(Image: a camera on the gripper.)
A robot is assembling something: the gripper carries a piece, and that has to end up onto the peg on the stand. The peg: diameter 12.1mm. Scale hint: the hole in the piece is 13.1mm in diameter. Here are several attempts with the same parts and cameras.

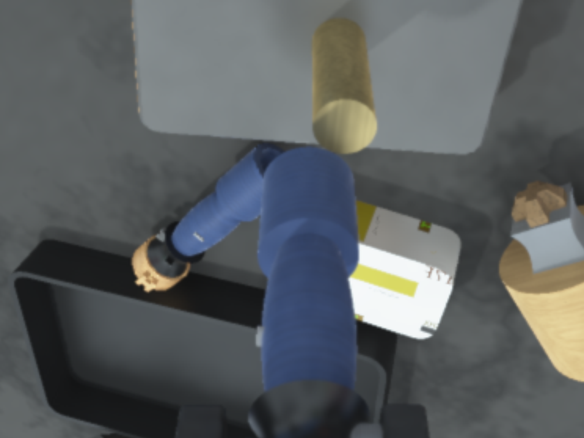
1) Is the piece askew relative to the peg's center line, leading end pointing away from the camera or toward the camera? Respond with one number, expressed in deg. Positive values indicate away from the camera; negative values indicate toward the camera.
-0.4

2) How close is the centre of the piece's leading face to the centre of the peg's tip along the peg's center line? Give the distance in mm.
1.9 mm

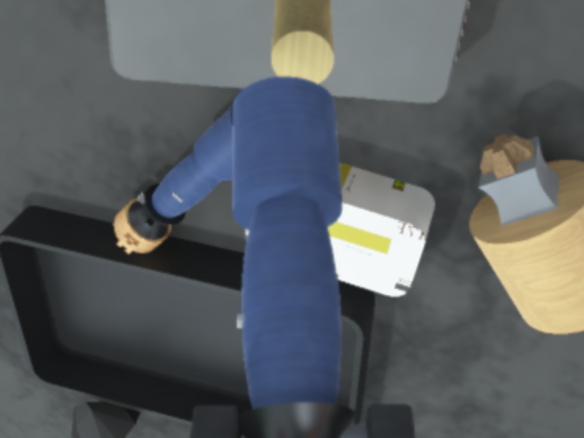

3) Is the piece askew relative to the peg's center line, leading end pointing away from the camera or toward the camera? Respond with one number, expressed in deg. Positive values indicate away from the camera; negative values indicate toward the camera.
-21.9

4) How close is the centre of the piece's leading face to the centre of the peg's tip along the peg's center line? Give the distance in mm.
18.1 mm

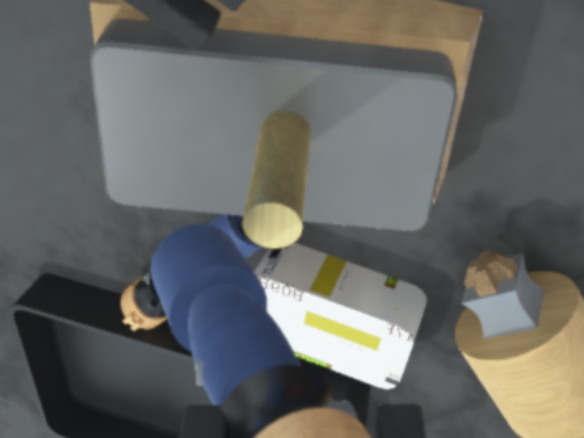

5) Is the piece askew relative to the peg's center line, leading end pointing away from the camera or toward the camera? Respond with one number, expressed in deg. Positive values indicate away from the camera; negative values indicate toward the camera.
23.0

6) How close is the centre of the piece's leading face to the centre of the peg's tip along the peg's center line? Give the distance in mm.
6.7 mm
